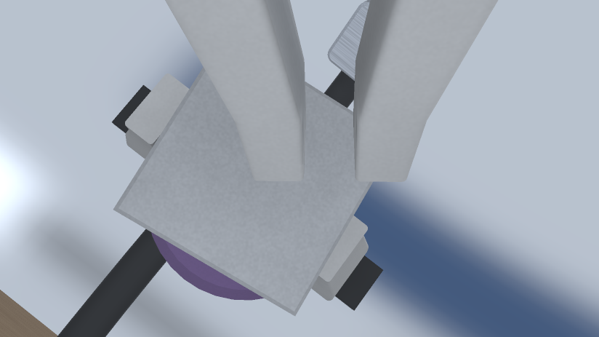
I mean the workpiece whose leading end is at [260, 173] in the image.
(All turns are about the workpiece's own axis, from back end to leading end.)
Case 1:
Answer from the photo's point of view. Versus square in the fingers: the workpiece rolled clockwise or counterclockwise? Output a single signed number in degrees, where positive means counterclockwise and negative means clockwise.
7
